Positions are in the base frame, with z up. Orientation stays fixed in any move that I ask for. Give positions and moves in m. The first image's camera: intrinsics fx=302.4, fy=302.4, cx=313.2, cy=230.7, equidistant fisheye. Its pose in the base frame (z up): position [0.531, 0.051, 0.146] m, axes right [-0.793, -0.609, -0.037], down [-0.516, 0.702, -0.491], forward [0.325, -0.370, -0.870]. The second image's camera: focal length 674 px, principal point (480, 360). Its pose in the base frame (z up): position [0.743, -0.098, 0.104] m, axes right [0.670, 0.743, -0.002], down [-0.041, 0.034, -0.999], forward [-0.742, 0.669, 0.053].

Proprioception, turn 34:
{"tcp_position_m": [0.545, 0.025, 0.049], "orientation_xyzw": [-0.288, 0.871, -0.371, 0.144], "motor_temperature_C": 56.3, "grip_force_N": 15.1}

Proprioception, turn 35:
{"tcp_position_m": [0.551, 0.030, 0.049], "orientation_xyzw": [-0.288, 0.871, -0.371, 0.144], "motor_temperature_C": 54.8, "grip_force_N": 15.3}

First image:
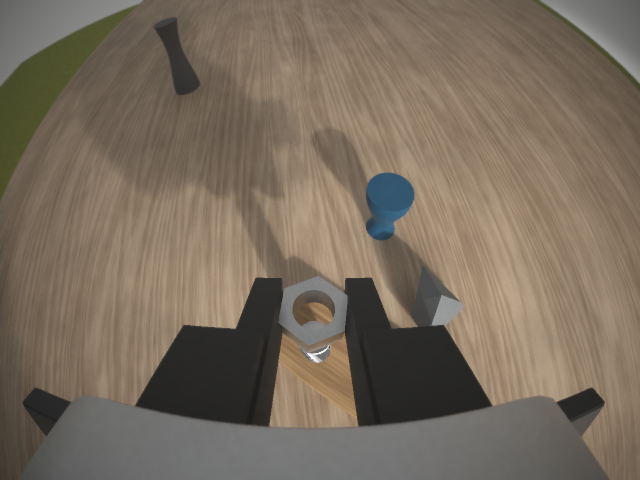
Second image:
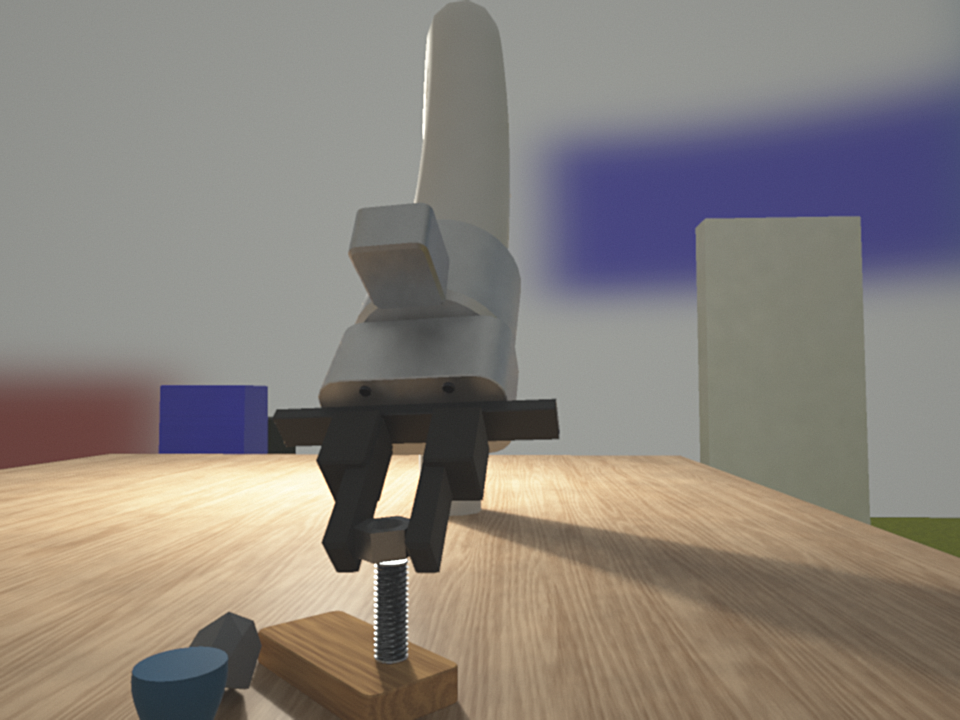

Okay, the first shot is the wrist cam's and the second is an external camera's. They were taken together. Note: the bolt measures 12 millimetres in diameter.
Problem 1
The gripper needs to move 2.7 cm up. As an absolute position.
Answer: [0.551, 0.030, 0.076]
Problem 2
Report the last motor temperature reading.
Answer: 54.8 C
